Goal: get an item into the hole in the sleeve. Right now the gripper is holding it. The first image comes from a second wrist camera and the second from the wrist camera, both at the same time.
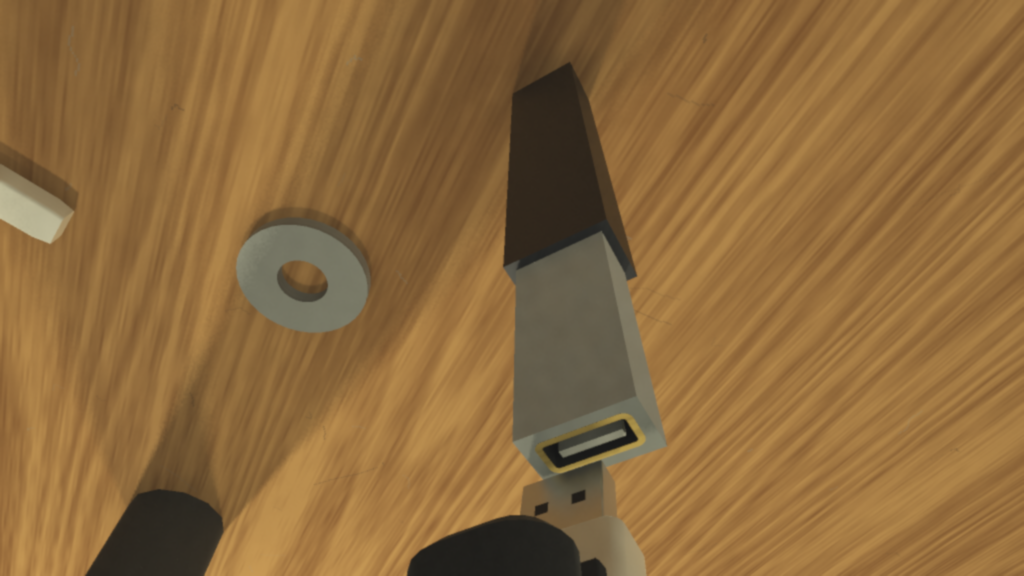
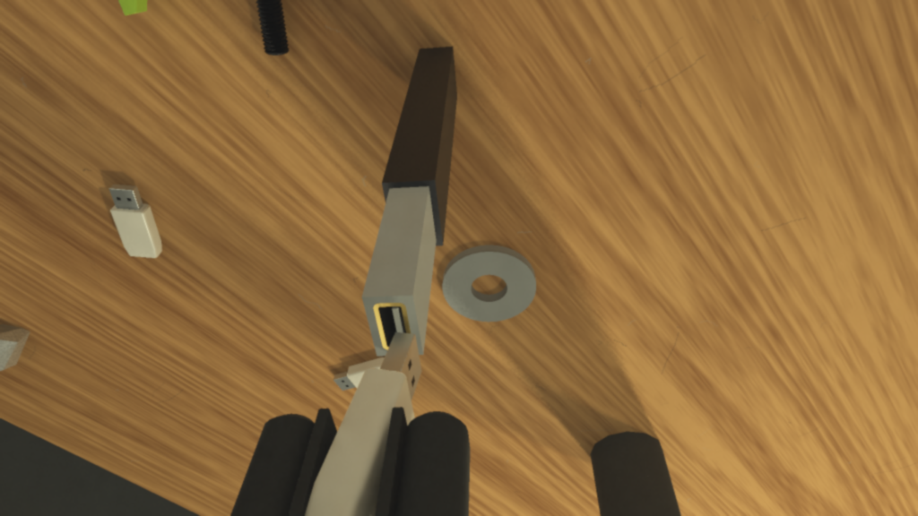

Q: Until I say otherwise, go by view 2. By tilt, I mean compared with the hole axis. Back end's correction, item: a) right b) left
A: a

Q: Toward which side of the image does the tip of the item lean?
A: Right

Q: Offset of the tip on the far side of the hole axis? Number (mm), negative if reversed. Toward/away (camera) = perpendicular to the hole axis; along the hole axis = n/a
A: 4.0

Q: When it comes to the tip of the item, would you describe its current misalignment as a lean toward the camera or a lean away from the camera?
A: Toward

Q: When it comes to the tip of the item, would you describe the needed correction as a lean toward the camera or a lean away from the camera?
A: Away
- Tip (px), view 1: [568, 484]
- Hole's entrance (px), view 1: [589, 444]
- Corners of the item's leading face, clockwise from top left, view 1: [522, 485], [601, 458], [615, 482], [537, 508]
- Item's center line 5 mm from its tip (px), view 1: [567, 511]
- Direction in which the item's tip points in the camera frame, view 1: [0.11, -0.41, 0.90]
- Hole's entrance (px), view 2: [393, 327]
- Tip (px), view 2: [409, 351]
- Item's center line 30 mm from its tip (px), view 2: [360, 478]
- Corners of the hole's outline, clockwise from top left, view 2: [377, 306], [401, 305], [409, 346], [387, 347]
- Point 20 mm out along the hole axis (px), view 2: [380, 403]
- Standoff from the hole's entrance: 2.7 mm
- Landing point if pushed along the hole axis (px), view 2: [410, 342]
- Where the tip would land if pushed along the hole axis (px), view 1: [567, 468]
